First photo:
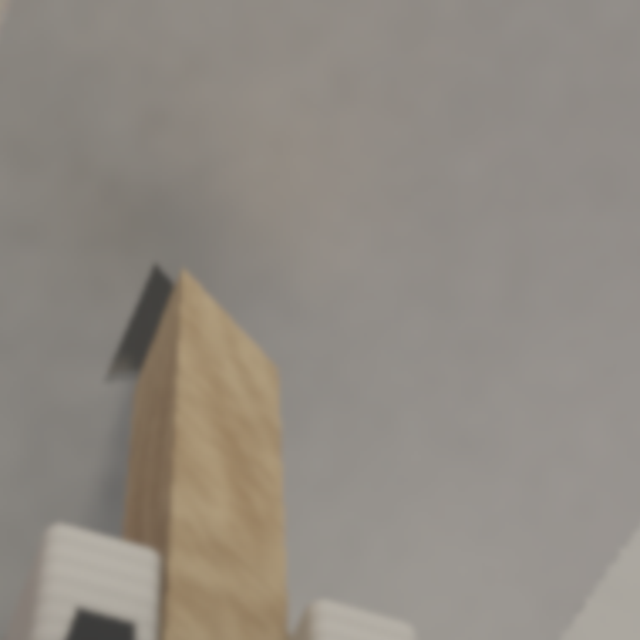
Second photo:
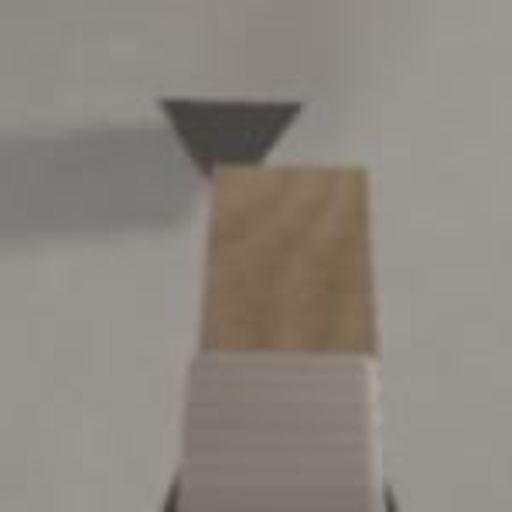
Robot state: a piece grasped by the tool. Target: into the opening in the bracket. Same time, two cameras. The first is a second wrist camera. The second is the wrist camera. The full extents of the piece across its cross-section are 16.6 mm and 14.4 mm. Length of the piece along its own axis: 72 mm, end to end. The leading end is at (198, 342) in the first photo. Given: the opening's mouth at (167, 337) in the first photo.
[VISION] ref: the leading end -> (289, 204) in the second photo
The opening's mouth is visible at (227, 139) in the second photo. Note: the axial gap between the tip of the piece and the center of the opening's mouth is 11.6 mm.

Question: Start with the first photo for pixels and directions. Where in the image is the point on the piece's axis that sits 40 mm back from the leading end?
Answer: (191, 570)
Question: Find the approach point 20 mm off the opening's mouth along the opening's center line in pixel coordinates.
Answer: (170, 427)
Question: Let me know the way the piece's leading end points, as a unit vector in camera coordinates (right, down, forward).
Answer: [0.01, -0.65, 0.76]
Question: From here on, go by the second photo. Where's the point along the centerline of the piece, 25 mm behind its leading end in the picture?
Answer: (287, 338)
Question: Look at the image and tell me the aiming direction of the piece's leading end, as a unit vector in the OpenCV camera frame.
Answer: [0.01, -0.65, 0.76]
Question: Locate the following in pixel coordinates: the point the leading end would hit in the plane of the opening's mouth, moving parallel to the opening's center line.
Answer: (284, 148)
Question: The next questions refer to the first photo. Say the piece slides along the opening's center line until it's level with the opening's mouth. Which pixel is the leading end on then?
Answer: (195, 294)
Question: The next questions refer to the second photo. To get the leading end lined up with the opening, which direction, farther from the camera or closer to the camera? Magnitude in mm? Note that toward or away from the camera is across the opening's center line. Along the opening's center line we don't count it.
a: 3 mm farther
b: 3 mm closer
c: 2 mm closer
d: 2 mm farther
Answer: c
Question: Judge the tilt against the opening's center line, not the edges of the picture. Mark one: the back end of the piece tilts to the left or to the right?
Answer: left
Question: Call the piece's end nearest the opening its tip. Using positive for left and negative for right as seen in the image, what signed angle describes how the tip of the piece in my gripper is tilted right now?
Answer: -3°
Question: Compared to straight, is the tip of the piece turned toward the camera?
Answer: No
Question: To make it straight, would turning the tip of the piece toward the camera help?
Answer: Yes
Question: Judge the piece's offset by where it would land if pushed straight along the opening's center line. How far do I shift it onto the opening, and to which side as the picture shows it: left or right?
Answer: 6 mm to the left
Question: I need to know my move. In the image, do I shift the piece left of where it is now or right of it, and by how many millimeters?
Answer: Left of it, 6 mm
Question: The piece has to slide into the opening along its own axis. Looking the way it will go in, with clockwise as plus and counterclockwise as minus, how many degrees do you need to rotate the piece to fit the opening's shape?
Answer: +3°
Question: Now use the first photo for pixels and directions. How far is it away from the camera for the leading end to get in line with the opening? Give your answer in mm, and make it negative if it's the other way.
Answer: 6
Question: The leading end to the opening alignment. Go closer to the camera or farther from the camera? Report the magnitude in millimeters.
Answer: farther, 6 mm
